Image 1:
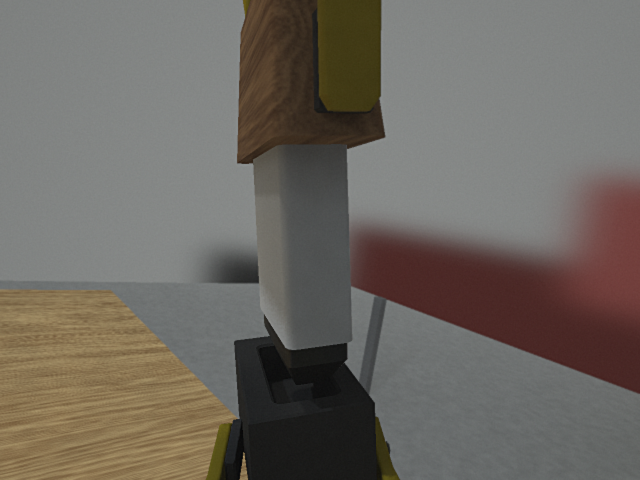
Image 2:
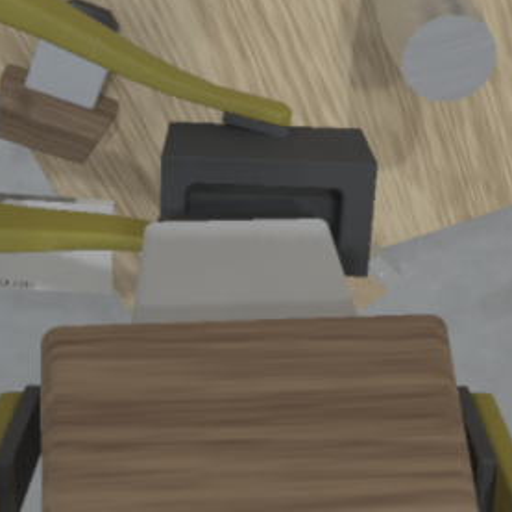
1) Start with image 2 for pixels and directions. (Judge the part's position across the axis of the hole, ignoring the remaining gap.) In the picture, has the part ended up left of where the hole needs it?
Yes
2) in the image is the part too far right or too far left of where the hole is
too far left
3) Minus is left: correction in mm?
6.1 mm
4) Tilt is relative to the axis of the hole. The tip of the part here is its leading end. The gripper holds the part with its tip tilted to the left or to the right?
The tip is tilted to the left.
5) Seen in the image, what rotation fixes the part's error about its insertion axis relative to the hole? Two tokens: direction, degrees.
clockwise 2
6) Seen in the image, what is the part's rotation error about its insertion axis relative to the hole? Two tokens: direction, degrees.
anticlockwise 2
